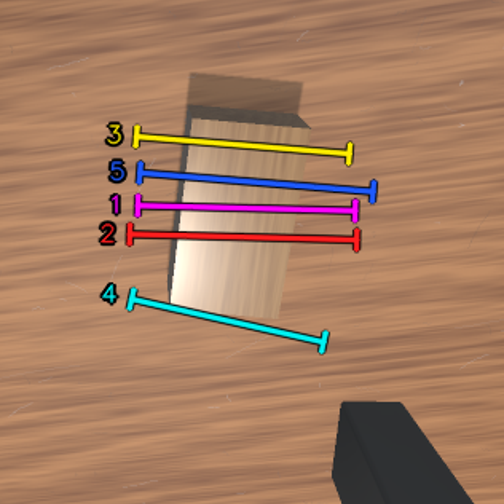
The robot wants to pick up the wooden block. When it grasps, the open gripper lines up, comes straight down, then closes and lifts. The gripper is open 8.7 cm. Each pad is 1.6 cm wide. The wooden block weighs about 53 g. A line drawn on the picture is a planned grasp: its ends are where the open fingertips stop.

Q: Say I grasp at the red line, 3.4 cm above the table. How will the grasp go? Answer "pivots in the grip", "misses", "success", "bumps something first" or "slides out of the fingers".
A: misses
